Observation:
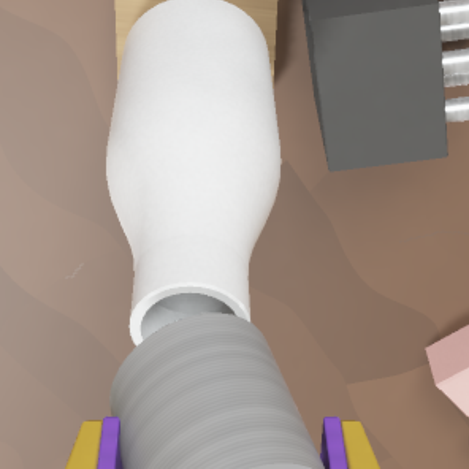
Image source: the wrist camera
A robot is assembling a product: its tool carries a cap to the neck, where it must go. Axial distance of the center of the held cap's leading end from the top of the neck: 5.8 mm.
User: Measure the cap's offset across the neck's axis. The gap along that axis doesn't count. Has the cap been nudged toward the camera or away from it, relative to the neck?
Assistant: Away from it

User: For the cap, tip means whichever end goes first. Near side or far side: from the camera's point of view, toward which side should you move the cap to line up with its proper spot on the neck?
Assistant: Near side

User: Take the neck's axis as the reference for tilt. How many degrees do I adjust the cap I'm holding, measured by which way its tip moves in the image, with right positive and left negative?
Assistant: 17°

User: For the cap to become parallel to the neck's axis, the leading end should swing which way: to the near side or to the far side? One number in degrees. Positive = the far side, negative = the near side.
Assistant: -4

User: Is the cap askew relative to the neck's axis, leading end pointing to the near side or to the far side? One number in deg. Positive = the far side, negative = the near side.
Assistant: +4

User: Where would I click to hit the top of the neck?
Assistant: [190, 329]

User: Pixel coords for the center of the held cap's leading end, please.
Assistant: [191, 379]

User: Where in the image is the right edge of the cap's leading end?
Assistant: [269, 359]

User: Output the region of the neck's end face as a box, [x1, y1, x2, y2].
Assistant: [129, 284, 250, 372]

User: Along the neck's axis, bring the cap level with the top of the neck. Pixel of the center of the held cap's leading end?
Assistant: [192, 342]
